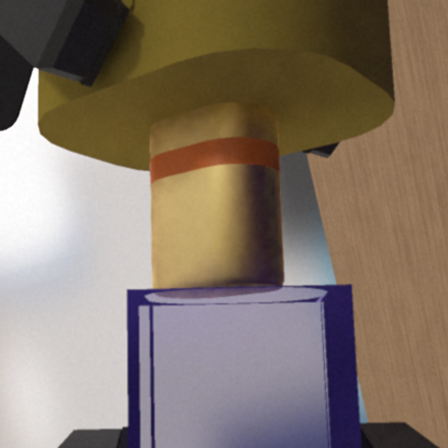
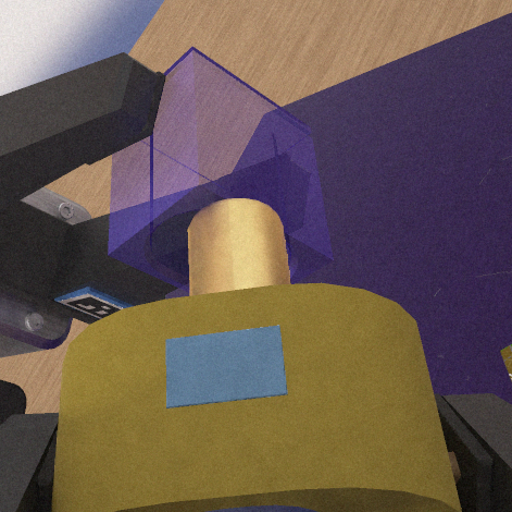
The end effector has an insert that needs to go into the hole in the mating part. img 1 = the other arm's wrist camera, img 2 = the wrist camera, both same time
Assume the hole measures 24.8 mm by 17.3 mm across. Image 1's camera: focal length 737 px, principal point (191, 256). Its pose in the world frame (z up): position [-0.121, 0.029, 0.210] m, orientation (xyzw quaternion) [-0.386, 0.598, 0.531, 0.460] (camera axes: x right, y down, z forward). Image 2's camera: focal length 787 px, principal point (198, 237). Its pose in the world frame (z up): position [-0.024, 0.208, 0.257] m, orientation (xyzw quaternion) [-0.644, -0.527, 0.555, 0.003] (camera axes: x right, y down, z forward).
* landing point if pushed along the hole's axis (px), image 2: (237, 234)
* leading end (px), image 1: (216, 291)
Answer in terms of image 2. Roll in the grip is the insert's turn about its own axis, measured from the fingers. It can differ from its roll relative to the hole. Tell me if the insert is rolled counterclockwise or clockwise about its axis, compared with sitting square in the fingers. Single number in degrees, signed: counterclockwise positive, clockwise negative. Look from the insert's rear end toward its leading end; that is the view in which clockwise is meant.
+9
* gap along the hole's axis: 1.4 mm
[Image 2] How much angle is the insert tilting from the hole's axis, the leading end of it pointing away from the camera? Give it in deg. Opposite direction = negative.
0
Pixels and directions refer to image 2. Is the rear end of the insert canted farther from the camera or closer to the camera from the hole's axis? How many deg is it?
0 degrees
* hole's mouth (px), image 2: (222, 257)
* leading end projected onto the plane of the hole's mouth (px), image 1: (217, 301)
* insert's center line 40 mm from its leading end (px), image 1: (209, 46)
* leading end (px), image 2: (238, 241)
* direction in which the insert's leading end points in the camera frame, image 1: [0.02, 0.99, -0.17]
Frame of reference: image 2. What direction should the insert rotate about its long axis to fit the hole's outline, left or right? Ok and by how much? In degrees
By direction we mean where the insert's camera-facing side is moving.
left, 38 degrees
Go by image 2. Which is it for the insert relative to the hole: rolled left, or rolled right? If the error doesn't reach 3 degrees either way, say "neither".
right
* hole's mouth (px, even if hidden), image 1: (234, 296)
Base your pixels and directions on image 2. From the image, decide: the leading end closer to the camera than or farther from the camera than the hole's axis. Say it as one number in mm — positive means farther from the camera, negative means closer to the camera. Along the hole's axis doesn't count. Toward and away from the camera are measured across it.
-5.9
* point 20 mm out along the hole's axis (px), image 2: (229, 369)
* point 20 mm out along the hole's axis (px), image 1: (230, 162)
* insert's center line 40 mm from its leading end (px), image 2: (259, 501)
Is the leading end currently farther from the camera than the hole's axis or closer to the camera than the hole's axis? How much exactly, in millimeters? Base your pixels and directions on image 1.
farther, 6.0 mm
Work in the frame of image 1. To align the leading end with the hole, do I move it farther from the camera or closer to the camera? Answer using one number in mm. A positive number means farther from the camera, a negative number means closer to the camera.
-6.0
